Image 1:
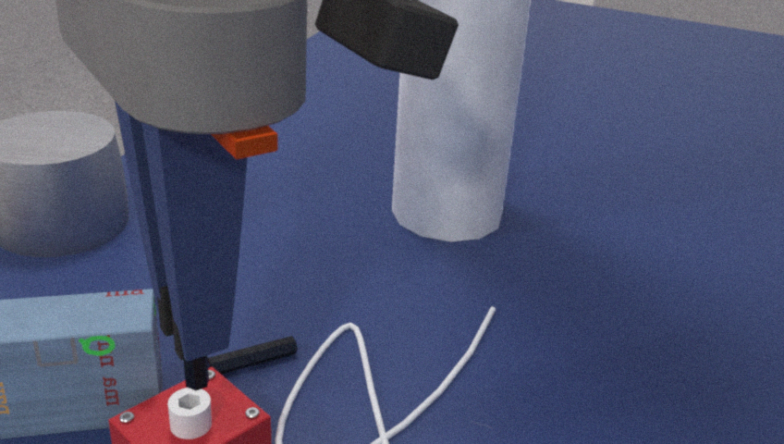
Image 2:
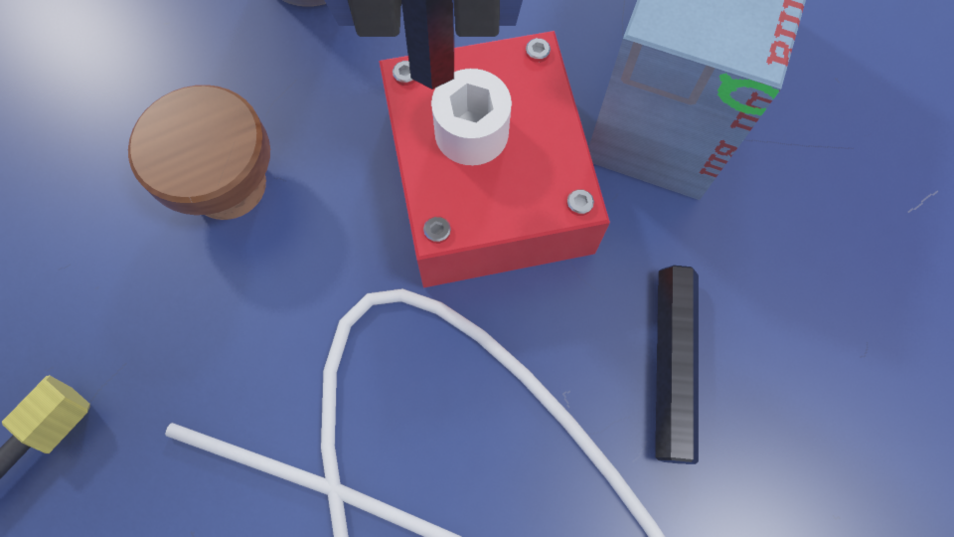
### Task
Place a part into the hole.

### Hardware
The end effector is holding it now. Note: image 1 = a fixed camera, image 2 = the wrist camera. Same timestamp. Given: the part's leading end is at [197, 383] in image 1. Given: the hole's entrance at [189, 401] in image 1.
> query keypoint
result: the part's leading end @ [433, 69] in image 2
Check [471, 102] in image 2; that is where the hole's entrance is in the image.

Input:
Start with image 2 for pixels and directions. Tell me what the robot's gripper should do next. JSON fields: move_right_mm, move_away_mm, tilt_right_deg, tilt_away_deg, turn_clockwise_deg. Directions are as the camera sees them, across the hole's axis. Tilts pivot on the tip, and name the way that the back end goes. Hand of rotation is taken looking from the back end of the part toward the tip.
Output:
{"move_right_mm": 7.4, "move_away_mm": 1.1, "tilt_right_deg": -1, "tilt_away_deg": 0, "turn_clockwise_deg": -12}
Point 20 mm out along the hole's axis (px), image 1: [186, 363]
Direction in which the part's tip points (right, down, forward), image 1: [-0.05, 0.87, 0.49]
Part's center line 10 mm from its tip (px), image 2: [430, 37]
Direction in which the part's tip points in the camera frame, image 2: [-0.03, 0.33, 0.94]
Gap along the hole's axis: 14 mm
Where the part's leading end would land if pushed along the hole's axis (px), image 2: [436, 108]
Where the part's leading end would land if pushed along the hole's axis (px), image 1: [199, 411]
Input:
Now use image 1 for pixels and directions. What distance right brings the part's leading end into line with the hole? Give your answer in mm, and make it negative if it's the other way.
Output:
-4
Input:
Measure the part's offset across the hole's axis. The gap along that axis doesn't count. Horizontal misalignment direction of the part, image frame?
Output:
right
